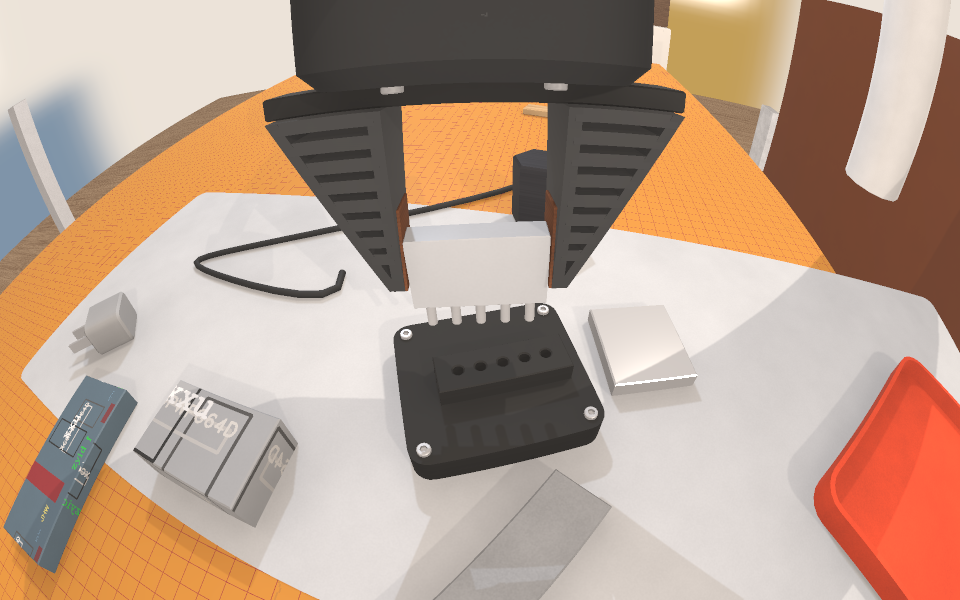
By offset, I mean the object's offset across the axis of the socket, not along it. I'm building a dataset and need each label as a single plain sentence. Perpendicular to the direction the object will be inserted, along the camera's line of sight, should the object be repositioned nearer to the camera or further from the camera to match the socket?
It should be repositioned nearer to the camera.
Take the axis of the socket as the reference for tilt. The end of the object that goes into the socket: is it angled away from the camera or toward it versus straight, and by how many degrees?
Toward the camera, 3°
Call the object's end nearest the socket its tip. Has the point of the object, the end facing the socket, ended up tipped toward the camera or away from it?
Toward the camera
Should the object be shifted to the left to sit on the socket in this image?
No
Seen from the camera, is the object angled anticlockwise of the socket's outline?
No
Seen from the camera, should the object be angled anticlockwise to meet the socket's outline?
Yes
